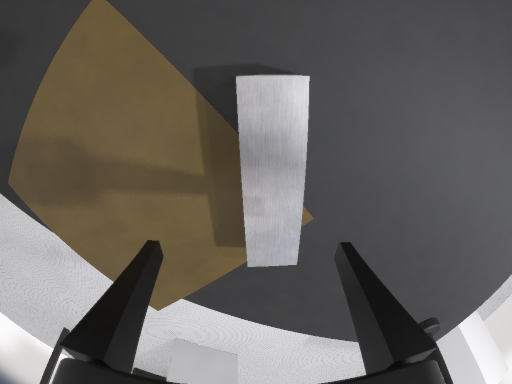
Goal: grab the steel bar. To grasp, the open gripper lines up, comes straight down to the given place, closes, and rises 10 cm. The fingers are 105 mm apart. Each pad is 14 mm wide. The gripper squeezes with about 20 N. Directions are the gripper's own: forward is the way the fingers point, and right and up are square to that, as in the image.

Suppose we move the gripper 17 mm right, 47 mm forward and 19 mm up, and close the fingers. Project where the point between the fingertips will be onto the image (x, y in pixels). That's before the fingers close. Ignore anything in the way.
(273, 184)

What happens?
It's held firmly, and lifts cleanly.
